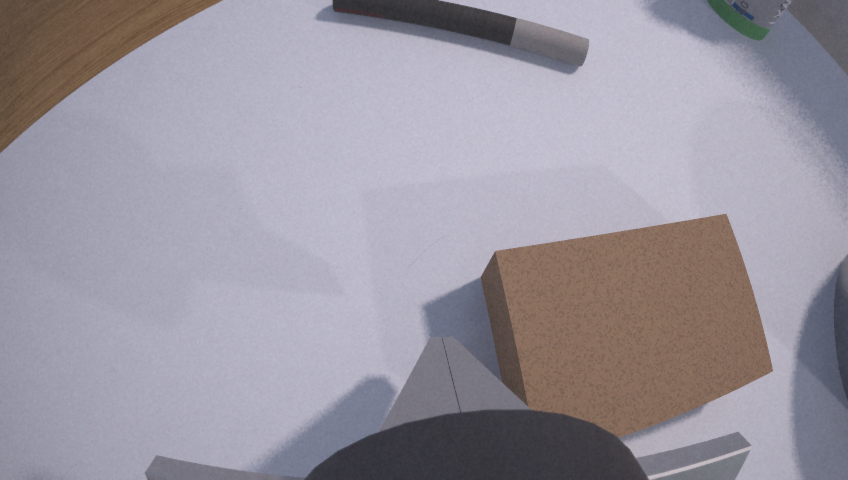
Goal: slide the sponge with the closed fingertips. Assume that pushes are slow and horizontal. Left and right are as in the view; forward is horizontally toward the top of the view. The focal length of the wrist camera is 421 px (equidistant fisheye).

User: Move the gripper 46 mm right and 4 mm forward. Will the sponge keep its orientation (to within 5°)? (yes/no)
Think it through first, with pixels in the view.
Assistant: The push goes from [441, 347] to [580, 331].
In the view, it goes mostly right.
The center of mass is at [637, 328]. Projected to the push's height, it's at [650, 323].
The push's line passes through the center of mass.
Pushing right, through the center of mass, slides it with almost no turn.
Answer: yes
